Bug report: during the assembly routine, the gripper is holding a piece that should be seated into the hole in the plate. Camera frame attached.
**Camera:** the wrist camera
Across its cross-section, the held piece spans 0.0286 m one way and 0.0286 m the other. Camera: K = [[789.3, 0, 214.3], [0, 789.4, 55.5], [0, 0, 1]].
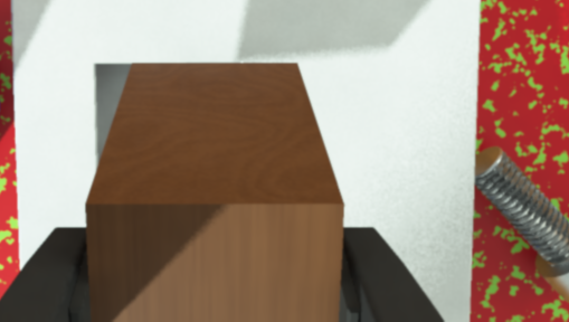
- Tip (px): [214, 139]
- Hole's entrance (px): [169, 135]
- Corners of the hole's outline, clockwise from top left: [93, 63], [242, 61], [242, 206], [96, 209]
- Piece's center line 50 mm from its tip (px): [214, 307]
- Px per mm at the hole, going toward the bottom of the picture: 4.9
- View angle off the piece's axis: 23 degrees
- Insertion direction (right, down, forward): [-0.05, -0.11, 0.99]
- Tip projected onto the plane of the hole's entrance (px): [210, 119]
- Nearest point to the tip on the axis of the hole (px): [168, 157]

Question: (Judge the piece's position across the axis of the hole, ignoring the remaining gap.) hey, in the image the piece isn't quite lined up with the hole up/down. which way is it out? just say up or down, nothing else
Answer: up

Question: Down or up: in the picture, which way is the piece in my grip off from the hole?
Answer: up

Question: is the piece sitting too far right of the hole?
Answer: yes

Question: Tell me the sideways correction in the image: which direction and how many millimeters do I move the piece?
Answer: Left, 8.3 mm

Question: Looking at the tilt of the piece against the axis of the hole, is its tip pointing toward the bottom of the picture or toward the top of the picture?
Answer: Up

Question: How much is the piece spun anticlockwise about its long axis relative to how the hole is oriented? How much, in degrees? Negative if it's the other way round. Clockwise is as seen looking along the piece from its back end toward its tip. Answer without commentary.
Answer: 0
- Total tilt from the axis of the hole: 11 degrees
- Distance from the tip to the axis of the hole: 8.9 mm
